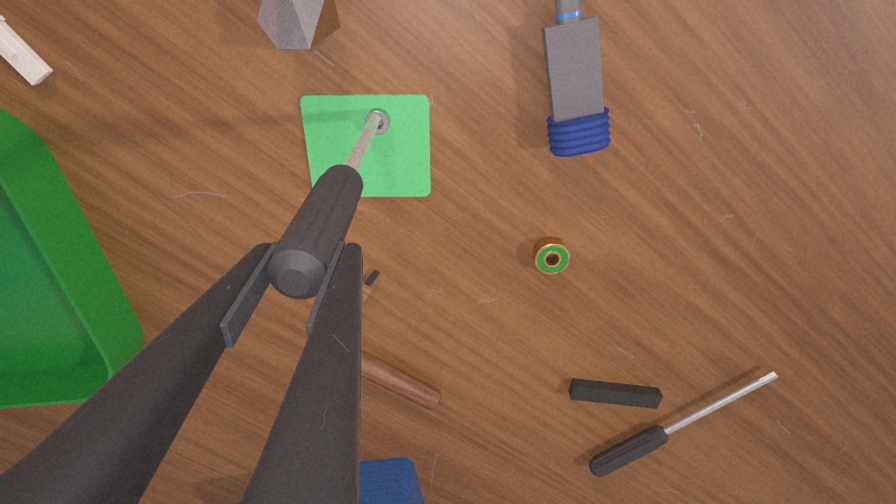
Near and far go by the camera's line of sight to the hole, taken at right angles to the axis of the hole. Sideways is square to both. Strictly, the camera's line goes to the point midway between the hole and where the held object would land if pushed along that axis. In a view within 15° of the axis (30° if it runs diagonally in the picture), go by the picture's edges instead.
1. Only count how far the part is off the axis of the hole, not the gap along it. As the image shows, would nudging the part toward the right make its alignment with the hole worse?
No
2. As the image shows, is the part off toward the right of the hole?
No
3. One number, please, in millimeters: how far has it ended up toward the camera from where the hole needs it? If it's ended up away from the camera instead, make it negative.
+3 mm
